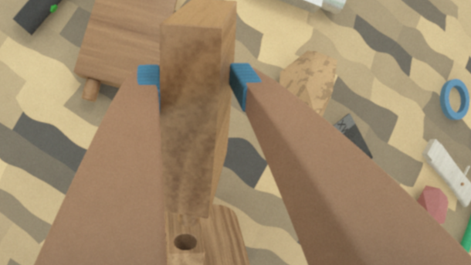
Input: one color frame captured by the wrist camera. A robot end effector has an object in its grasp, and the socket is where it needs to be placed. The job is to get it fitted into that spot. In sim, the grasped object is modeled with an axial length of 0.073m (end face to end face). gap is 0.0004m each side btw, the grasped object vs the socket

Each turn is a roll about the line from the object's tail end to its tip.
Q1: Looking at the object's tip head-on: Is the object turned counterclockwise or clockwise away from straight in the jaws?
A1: counterclockwise
